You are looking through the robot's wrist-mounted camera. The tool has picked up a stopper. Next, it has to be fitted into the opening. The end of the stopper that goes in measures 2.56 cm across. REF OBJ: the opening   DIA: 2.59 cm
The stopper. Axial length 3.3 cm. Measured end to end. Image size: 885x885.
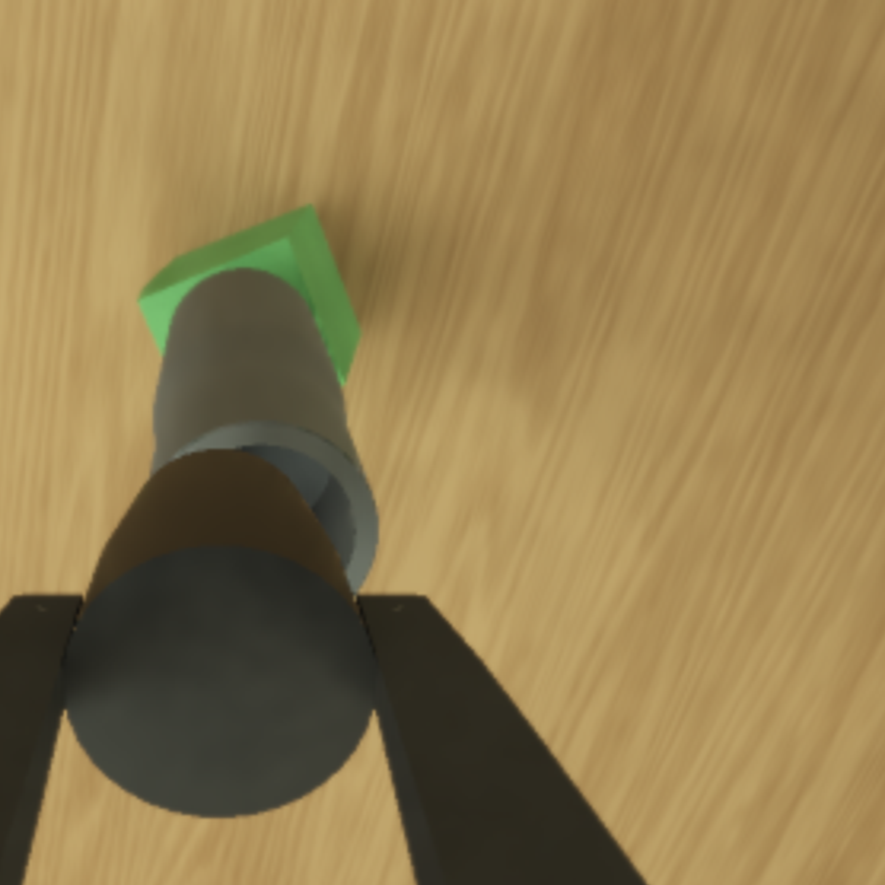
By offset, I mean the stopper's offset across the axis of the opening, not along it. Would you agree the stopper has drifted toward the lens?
Yes

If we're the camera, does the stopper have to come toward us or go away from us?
away from us

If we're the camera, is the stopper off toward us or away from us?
toward us

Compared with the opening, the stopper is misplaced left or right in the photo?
Left

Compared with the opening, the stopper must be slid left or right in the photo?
Right

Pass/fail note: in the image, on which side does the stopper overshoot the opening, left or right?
Left
